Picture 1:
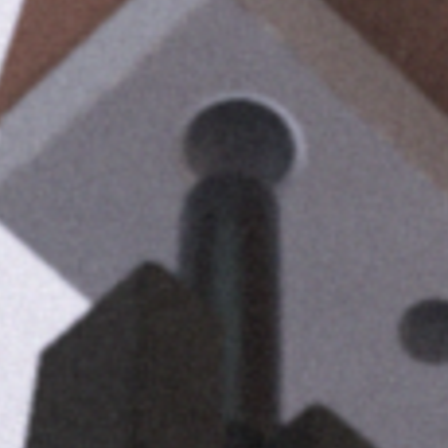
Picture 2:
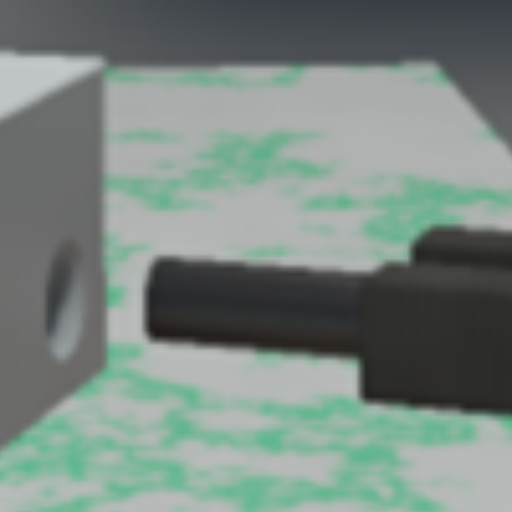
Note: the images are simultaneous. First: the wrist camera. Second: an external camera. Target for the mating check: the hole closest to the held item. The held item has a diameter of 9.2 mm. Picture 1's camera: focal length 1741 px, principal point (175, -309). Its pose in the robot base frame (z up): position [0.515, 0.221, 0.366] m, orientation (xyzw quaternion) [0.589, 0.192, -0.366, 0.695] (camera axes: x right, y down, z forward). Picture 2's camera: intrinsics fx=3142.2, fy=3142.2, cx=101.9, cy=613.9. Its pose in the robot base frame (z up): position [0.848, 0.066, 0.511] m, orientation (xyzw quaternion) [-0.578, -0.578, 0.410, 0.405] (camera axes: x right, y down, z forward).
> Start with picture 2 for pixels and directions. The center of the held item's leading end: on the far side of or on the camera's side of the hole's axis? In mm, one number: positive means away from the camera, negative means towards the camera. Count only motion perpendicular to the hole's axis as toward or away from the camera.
-0.2
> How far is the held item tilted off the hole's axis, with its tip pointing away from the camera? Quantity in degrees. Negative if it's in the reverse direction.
0
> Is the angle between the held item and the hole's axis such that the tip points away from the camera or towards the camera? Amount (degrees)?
0°
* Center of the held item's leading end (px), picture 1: (230, 216)
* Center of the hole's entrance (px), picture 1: (239, 153)
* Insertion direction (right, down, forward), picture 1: [0.06, -0.27, 0.96]
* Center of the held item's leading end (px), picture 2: (156, 299)
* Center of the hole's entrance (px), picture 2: (65, 299)
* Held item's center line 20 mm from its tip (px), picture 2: (341, 315)
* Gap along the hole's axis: 10.0 mm
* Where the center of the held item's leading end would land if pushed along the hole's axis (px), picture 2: (65, 292)
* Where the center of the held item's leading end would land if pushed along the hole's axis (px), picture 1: (233, 157)
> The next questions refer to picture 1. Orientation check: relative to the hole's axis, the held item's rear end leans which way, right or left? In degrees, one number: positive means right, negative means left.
0
